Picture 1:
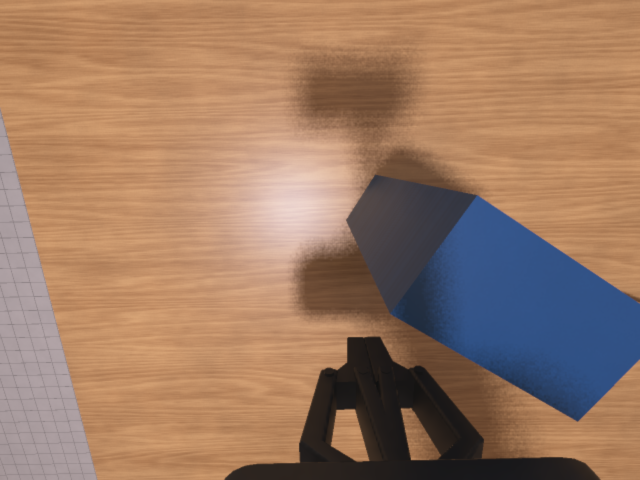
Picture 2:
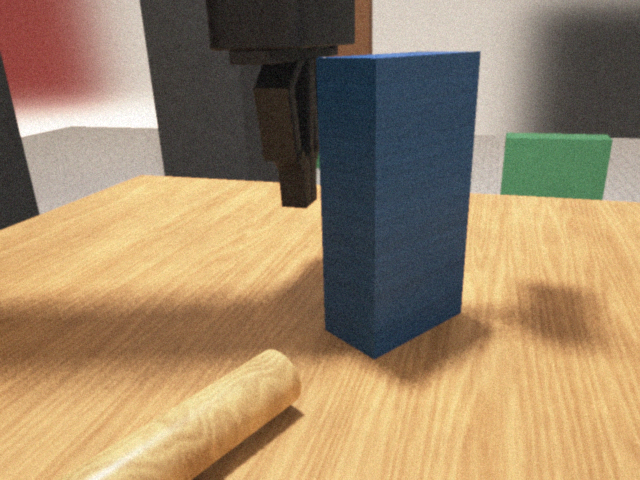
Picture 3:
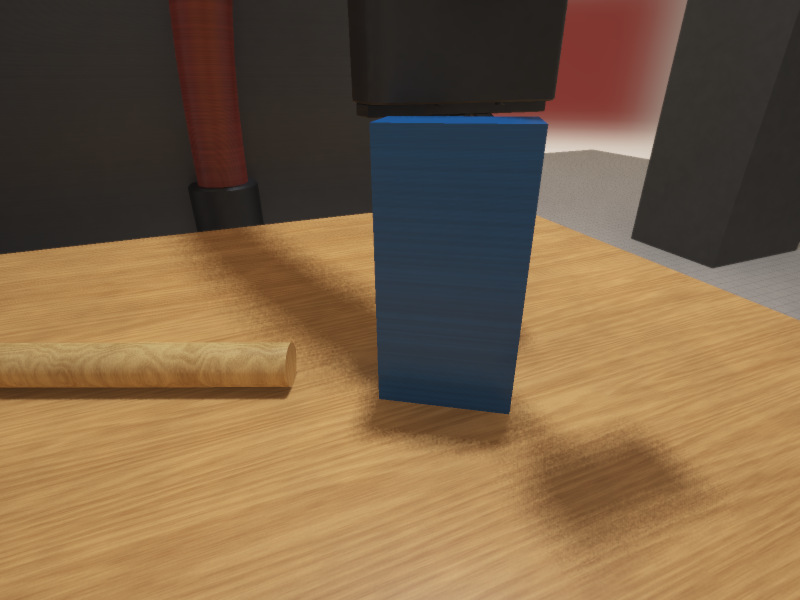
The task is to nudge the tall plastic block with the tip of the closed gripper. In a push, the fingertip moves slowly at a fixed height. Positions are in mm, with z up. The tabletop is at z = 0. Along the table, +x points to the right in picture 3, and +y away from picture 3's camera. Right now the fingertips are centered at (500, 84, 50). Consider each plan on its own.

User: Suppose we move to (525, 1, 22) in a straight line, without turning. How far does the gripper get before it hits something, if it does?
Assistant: About 13 mm

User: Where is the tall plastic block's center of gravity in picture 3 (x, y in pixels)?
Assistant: (451, 271)

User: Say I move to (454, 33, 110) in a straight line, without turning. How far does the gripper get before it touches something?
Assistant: About 55 mm
